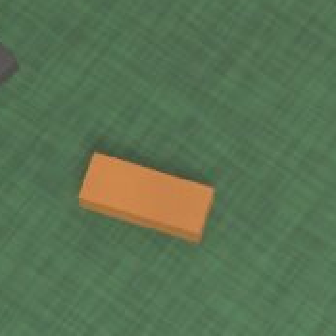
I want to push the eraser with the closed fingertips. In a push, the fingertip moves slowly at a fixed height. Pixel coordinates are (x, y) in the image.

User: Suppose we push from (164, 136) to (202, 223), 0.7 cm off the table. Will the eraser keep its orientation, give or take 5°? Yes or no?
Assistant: No
